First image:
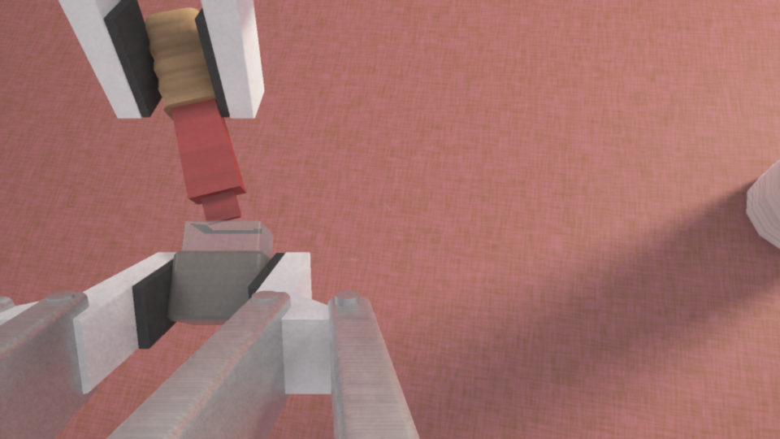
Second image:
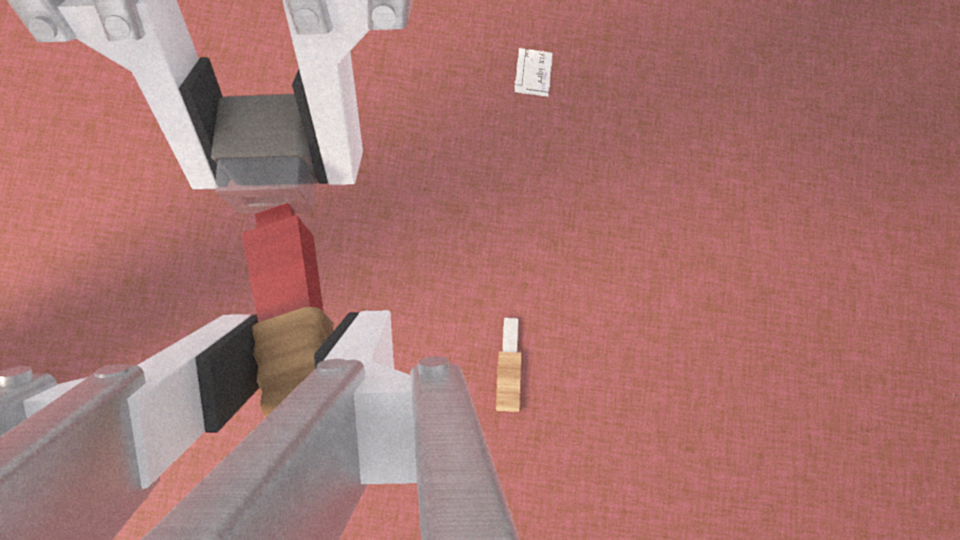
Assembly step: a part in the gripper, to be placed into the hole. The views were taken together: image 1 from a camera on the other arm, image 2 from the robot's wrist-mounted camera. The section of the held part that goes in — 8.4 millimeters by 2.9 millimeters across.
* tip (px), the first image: (224, 220)
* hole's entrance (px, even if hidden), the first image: (230, 227)
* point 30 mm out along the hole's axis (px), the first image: (240, 120)
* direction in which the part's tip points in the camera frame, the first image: [0.27, 0.96, -0.10]
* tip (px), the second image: (274, 211)
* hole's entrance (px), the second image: (265, 201)
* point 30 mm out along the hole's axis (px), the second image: (253, 327)
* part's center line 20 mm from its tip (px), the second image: (286, 283)
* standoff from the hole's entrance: 2 mm
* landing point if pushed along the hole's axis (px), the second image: (275, 202)
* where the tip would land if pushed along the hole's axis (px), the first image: (223, 228)
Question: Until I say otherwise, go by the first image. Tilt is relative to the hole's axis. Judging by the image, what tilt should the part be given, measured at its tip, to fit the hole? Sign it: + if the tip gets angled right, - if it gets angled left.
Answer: -17.8°
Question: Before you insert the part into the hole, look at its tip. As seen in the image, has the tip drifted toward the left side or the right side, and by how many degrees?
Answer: The right side, 17.8 degrees
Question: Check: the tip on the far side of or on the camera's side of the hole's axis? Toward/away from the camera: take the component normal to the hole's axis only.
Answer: far side
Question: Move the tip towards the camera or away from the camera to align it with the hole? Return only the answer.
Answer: towards
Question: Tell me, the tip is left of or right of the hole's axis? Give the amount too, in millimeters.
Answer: 2 mm left
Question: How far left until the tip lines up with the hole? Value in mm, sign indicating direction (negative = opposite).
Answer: -2
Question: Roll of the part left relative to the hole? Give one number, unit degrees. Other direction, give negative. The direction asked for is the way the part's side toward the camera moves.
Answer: -5.5
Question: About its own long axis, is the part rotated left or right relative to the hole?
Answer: right
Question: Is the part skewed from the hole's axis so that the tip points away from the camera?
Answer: yes
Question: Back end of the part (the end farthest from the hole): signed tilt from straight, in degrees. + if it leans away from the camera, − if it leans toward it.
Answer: -4.4°
